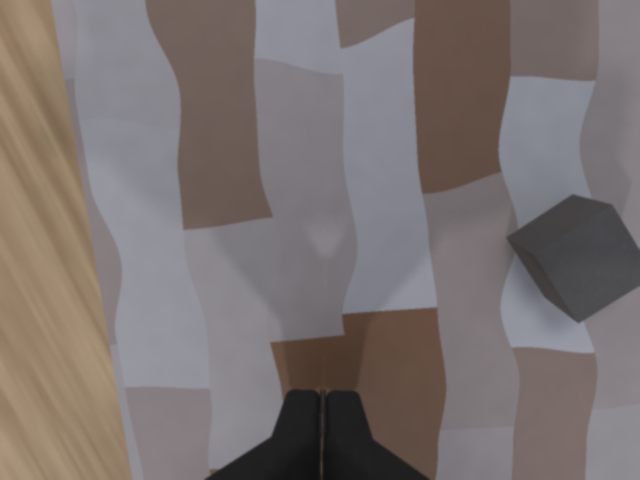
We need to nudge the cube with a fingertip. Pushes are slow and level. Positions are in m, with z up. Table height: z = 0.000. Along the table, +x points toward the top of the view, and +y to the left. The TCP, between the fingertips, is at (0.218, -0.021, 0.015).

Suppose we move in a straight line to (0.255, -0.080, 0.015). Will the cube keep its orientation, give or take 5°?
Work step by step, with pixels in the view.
The push goes from (322, 425) to (566, 290).
In the view, it goes mostly right.
The center of mass is at (575, 255). Projected to the push's height, it's at (583, 259).
The push's line passes below the center of mass.
Pushing right, below the center of mass, turns it counterclockwise.
Answer: No.

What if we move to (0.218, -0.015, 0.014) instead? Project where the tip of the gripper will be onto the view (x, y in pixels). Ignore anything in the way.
(299, 423)

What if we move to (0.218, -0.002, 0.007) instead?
(253, 409)

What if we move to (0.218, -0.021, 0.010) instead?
(322, 415)
